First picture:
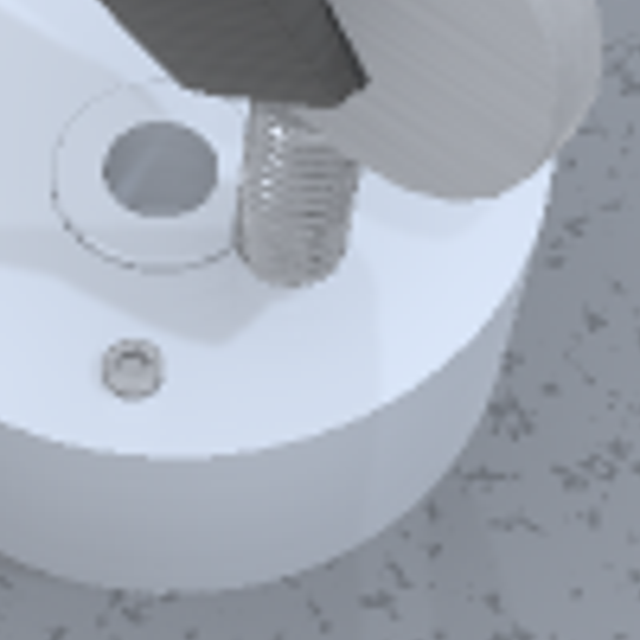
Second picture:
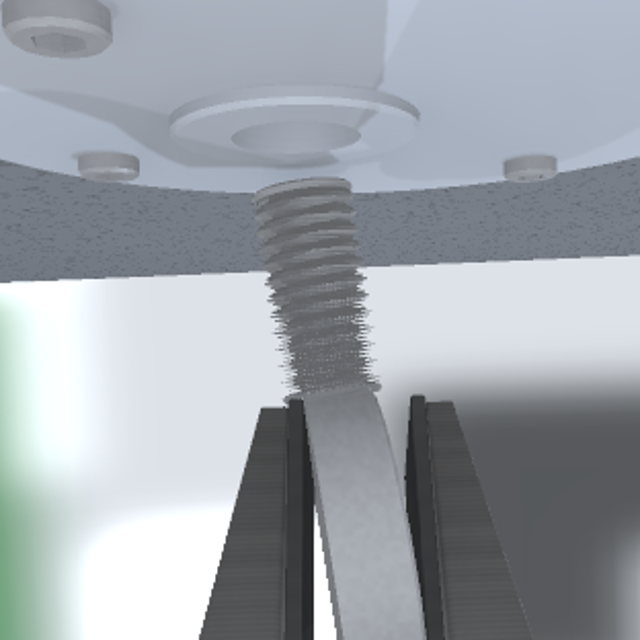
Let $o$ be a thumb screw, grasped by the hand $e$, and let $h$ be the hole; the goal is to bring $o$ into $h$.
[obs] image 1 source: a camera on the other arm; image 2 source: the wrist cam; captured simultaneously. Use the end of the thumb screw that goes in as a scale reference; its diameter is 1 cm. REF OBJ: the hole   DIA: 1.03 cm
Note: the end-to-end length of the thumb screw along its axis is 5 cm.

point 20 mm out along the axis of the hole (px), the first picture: (162, 31)
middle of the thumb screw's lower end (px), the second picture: (301, 189)
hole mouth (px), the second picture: (296, 138)
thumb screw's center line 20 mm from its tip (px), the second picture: (333, 396)

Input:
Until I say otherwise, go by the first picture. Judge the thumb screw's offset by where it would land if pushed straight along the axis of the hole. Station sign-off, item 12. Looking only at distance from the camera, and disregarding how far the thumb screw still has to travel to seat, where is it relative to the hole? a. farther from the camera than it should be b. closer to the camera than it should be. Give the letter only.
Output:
b

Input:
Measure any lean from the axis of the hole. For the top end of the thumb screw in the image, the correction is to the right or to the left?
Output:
left

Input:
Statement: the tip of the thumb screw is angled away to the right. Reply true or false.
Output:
false
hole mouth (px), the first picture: (161, 169)

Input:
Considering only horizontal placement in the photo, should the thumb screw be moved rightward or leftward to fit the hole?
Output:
It should be moved leftward.
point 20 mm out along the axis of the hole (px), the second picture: (308, 390)
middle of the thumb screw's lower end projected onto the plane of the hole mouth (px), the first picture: (287, 252)
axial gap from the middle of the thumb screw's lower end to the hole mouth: 1.4 mm
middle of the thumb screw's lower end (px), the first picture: (288, 243)

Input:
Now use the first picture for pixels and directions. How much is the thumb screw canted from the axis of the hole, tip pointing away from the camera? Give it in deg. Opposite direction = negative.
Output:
-5.5

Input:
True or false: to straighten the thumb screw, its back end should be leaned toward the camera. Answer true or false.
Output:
true
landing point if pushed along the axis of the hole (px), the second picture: (301, 174)
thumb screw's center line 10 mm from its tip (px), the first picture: (300, 170)
